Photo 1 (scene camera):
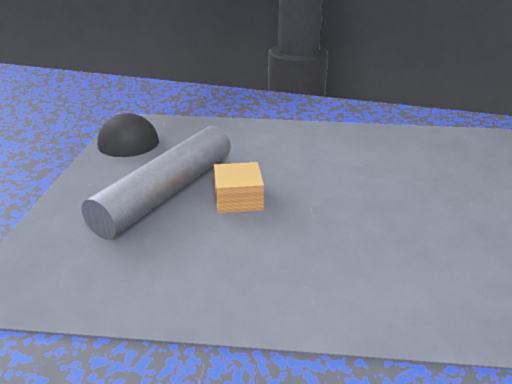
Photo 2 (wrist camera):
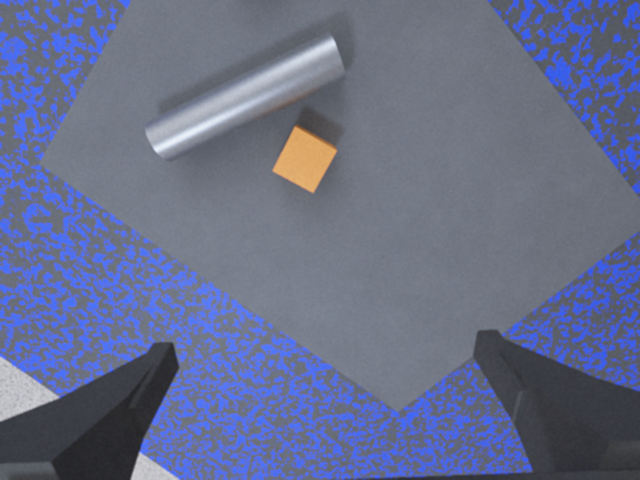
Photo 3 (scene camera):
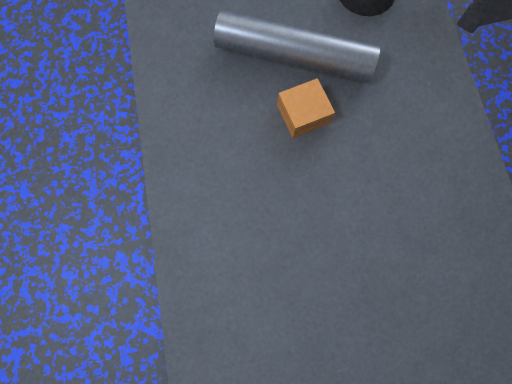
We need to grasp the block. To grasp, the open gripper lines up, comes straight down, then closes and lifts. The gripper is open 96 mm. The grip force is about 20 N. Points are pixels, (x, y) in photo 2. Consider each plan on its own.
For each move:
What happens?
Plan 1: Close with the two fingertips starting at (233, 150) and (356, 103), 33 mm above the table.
The fingers miss it, and close on air.
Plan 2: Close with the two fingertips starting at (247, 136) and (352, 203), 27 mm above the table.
The fingers miss it, and close on air.
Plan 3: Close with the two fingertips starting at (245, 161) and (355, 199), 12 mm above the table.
It's held firmly, and lifts cleanly.
